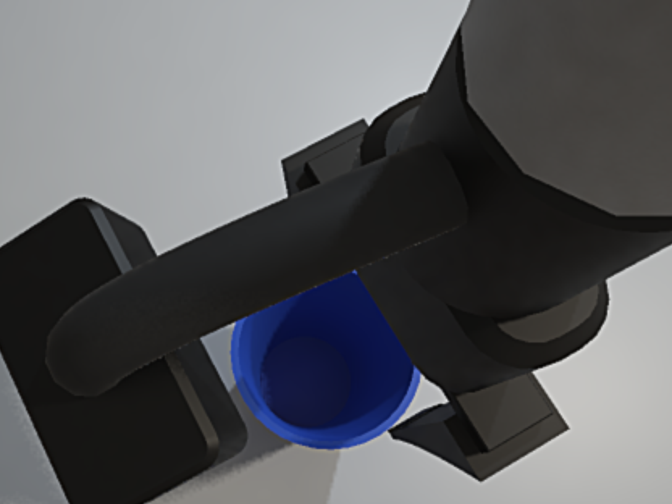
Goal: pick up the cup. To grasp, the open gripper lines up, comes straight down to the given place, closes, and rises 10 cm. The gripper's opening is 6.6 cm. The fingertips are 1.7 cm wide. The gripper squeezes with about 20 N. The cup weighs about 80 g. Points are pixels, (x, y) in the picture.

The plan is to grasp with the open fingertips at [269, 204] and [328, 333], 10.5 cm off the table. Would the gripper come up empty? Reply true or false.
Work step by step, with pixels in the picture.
Way in: clear.
Between the pads: nothing. They close 0.5 cm short of it.
Answer: true
